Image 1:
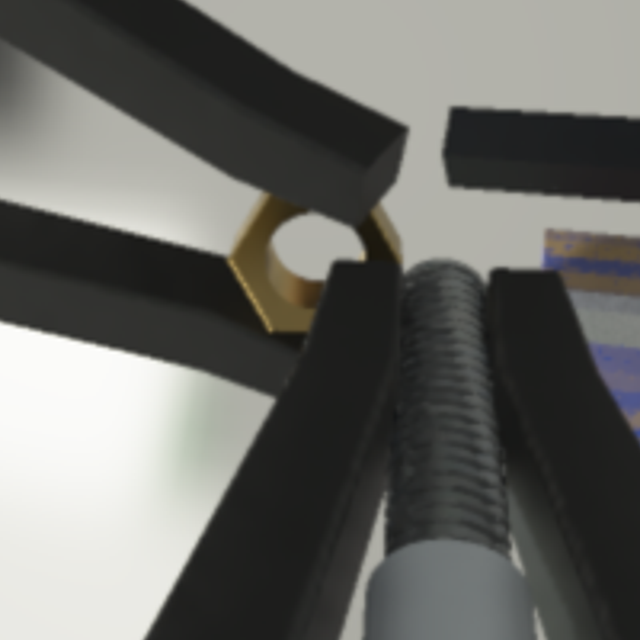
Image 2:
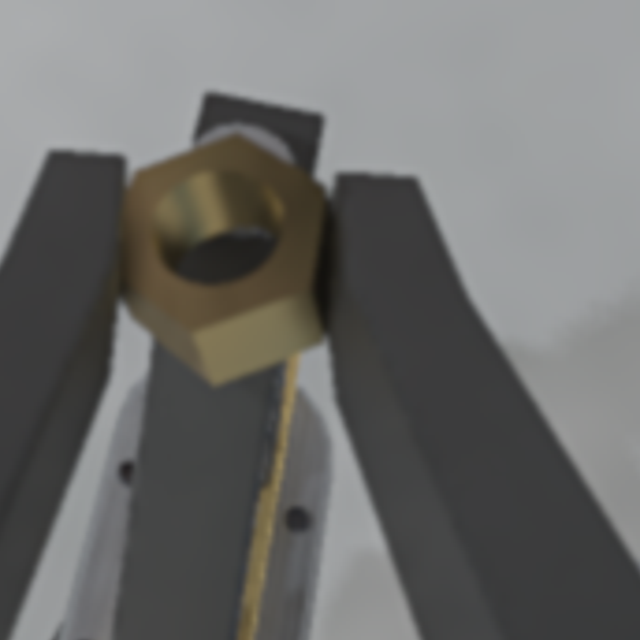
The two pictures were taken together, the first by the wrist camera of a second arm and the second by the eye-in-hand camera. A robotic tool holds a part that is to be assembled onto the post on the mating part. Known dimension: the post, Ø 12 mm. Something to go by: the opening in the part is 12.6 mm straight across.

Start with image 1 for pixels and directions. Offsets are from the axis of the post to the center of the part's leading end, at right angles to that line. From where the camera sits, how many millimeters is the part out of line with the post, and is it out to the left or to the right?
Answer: 16 mm, to the left

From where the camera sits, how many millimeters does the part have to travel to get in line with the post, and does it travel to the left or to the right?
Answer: 16 mm, to the right

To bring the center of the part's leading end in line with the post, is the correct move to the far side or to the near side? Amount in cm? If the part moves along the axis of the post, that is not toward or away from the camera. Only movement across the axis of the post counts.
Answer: 0.2 cm to the far side

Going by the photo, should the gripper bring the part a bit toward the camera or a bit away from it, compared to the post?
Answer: A bit away from the camera, 2 mm.

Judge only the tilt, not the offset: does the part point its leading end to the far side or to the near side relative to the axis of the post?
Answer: Near side

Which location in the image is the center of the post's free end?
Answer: [441, 296]

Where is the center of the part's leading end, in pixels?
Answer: [315, 262]

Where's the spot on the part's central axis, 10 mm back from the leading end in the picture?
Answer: [318, 236]

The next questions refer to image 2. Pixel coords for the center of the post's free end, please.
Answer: [241, 165]

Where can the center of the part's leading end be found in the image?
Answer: [236, 282]

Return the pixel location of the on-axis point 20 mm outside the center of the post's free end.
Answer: [256, 47]

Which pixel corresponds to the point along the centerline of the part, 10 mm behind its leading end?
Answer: [216, 227]

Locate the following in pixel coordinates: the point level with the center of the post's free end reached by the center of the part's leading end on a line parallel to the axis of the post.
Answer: [234, 296]

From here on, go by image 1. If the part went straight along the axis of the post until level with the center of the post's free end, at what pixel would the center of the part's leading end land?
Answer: [313, 274]
